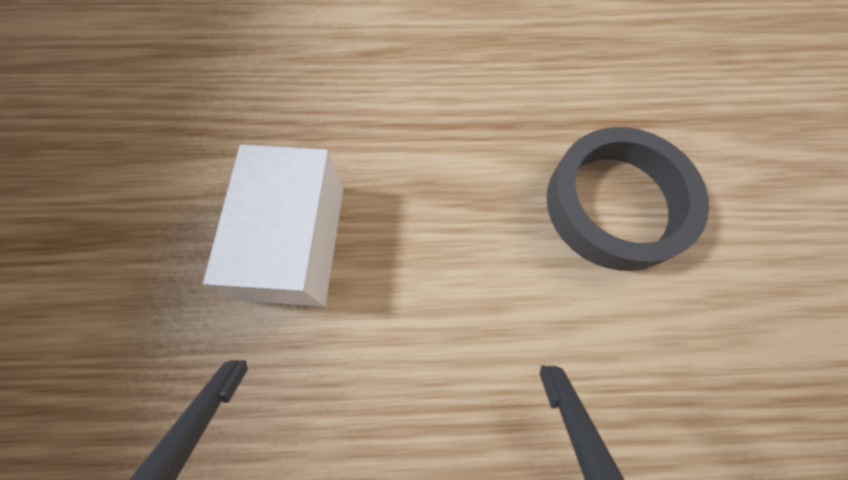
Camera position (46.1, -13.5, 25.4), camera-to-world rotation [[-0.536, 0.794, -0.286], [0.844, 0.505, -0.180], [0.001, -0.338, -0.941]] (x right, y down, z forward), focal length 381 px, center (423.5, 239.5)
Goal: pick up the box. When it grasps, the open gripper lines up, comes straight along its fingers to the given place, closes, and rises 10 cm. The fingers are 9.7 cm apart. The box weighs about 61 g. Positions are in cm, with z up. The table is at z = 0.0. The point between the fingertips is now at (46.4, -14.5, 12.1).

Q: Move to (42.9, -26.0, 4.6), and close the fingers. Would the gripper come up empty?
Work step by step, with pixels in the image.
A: Open fingertips: (195, 208) and (357, 211)
Their height above the table: 4.6 cm
Way in: clear.
The fingers overlap it by 0.9 cm from their tips.
Width at the pads: 5.5 cm
Once gripped, the pads press on it head-on.
Weight: about 61 g
Center of mass: (284, 228)
The pads can hold that.
Answer: No.
